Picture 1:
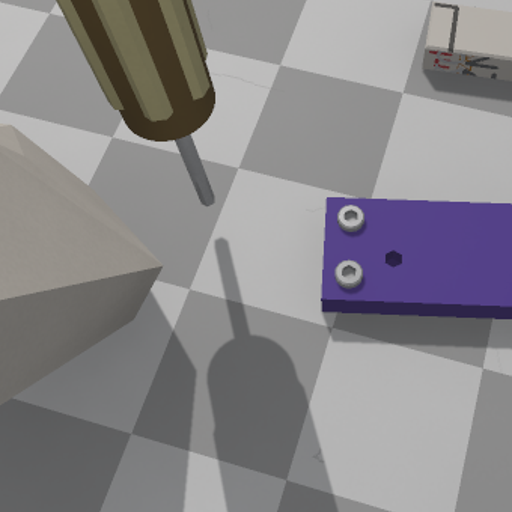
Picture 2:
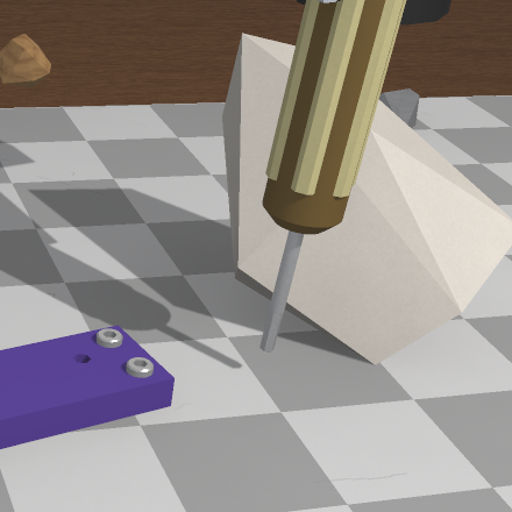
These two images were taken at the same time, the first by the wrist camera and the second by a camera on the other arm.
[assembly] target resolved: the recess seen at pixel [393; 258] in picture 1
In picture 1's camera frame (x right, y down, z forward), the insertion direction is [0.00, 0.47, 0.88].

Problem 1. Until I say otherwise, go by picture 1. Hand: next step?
Tilt the held driver's upper end 4 degrees right, pivoting on its tip. Twist it 2 degrees clockwise, as seen from its upper end. Move the held driver 38.5 mm right and 17.7 mm closer to the camera. Then push it straight in.

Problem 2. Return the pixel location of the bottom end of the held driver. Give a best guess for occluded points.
(208,200)

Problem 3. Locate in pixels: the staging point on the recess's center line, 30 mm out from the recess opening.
(405,185)

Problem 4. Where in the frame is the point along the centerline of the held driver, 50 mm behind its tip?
(143,40)

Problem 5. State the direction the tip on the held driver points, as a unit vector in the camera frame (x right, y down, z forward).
[0.07, 0.49, 0.87]

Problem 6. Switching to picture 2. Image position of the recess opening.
(81,358)

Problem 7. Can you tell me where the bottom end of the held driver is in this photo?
(266,348)

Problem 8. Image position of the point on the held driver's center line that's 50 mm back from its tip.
(320,137)

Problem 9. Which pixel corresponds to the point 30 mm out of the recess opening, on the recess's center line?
(92,233)

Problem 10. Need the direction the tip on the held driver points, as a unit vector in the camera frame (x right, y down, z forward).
[-0.13, 0.85, 0.50]

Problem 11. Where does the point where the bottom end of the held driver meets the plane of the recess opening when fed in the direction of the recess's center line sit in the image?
(266,349)

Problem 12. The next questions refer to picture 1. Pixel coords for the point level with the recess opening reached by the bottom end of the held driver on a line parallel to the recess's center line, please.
(208,201)
